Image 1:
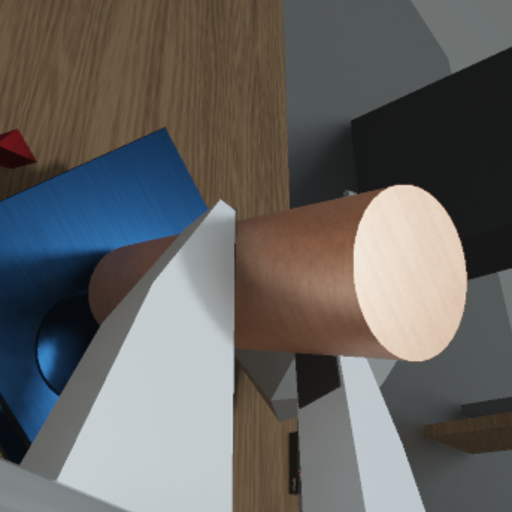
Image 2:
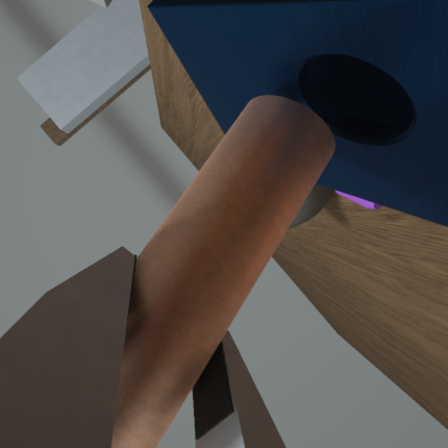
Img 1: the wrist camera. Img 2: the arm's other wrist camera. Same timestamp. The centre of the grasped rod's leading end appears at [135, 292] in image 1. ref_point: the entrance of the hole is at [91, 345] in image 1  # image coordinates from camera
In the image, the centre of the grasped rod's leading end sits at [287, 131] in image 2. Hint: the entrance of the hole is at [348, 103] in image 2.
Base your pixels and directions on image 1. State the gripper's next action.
Tilt the grasped rod's back end 4 degrees up in the image and 3 degrees farther from the camera, pivoting on its tip. Move the grasped rod 14.3 mm down in the image and 12.8 mm closer to the camera. Then guide it straight in.
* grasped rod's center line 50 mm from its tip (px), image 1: [221, 285]
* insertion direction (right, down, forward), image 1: [-0.65, 0.20, 0.73]
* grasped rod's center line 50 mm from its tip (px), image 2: [201, 261]
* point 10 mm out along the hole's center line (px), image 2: [330, 129]
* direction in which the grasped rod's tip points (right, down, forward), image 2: [0.57, -0.77, 0.30]
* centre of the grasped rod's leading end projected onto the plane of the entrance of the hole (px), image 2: [301, 112]
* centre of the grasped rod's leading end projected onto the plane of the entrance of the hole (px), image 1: [122, 295]

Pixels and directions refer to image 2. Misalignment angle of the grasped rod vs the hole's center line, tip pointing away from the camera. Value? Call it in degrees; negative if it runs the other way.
5

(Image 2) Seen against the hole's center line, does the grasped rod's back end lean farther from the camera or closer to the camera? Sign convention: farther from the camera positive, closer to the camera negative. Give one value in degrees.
-5

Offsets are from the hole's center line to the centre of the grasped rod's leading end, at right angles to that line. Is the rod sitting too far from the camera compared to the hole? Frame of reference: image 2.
Yes

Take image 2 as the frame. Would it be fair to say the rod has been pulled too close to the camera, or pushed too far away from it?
pushed
